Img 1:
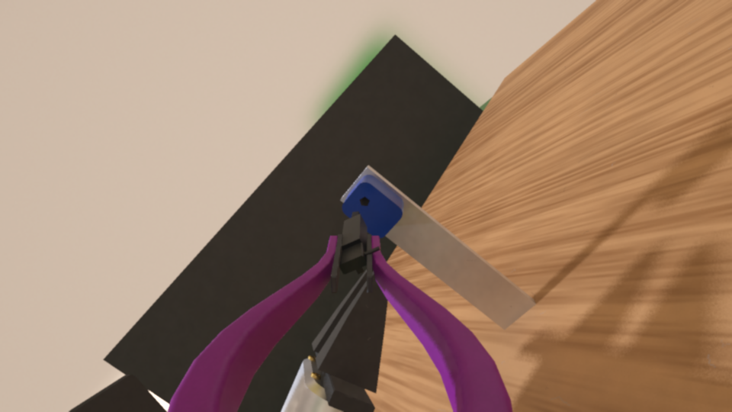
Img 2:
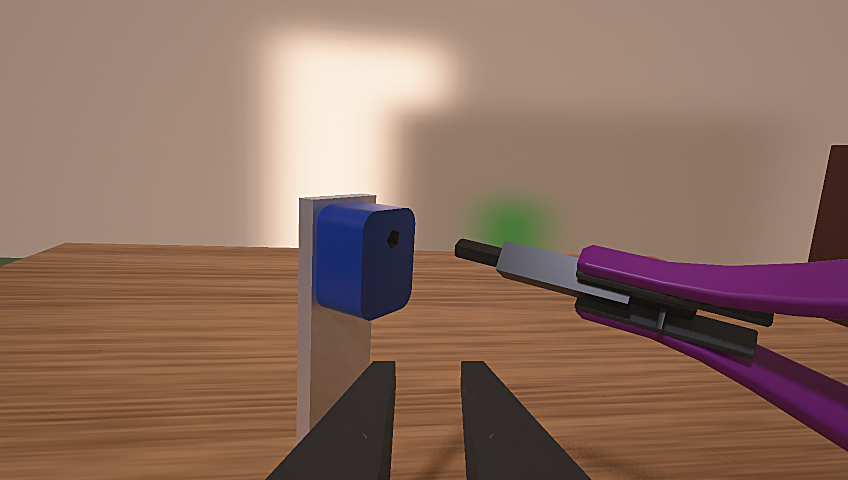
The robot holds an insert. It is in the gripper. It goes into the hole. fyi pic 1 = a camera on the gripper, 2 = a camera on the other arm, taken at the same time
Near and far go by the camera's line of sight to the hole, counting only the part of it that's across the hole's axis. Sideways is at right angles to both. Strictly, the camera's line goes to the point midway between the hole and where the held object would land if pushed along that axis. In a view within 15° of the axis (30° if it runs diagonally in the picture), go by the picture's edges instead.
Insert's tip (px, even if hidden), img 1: (356, 215)
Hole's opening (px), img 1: (364, 201)
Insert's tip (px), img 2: (457, 247)
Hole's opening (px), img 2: (393, 239)
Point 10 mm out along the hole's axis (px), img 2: (421, 244)
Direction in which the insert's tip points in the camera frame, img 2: [-0.88, -0.22, 0.43]
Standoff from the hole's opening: 22 mm
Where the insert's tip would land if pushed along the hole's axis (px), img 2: (391, 236)
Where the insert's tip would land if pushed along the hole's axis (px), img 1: (362, 201)
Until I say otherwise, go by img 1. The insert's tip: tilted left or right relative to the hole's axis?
Left
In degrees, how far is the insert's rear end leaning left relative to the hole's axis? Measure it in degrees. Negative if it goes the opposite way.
-7
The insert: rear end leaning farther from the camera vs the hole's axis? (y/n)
No
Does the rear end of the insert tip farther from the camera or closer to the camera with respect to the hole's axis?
Closer
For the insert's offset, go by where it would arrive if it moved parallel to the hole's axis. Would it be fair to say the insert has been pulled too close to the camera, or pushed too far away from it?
pushed
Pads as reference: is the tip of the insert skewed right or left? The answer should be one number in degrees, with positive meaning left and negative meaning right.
0
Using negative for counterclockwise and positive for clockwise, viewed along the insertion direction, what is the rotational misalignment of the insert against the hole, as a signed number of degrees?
+26°
